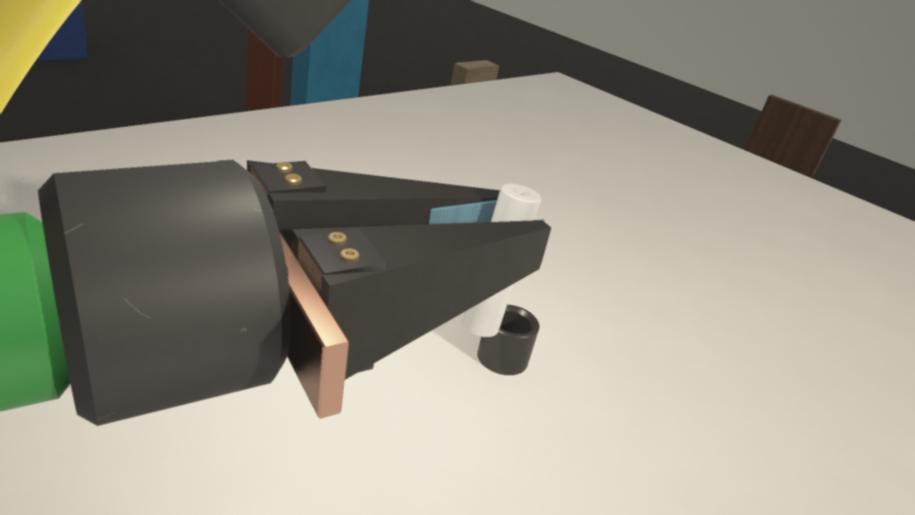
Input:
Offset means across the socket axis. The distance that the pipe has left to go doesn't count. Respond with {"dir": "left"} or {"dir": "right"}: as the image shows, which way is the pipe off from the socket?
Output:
{"dir": "left"}

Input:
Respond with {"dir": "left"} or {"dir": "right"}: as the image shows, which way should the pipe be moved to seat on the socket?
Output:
{"dir": "right"}

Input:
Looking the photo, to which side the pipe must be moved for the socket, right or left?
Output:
Right

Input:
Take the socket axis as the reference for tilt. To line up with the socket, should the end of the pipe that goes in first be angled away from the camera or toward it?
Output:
away

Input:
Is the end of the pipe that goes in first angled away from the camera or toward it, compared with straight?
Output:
toward

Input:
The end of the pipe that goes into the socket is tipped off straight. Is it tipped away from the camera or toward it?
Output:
toward

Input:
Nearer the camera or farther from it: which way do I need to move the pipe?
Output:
Farther from it.

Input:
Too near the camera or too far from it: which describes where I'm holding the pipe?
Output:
Too near the camera.

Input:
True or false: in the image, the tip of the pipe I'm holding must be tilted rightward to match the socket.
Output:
True

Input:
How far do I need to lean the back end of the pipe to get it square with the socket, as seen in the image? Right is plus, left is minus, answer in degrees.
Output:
-2°
